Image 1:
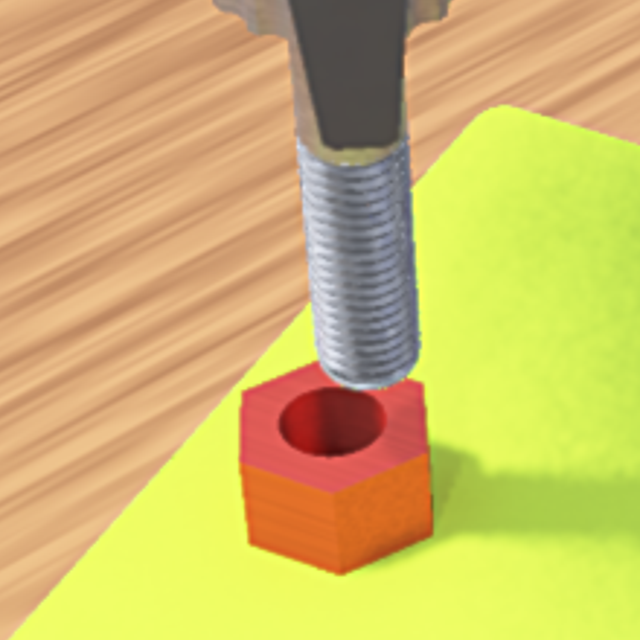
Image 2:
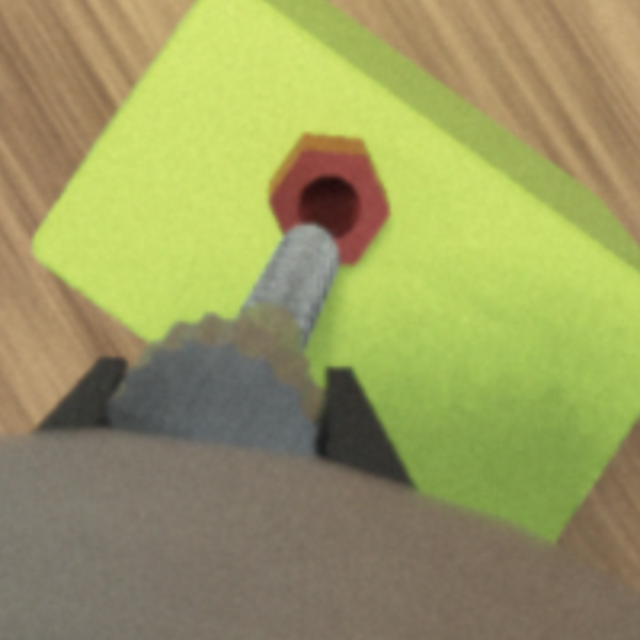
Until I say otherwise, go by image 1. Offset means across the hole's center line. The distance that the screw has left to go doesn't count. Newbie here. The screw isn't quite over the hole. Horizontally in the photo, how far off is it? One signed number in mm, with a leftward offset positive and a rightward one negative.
-3.2 mm

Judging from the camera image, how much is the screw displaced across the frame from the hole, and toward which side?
3.2 mm toward the right

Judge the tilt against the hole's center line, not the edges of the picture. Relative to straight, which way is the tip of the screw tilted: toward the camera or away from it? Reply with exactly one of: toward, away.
away

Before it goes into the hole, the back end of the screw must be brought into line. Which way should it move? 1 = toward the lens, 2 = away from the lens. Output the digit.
2

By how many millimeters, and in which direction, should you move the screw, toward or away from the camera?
2.7 mm away from the camera

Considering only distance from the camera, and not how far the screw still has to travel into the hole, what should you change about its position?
Move it farther from the camera

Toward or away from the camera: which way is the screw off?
Toward the camera
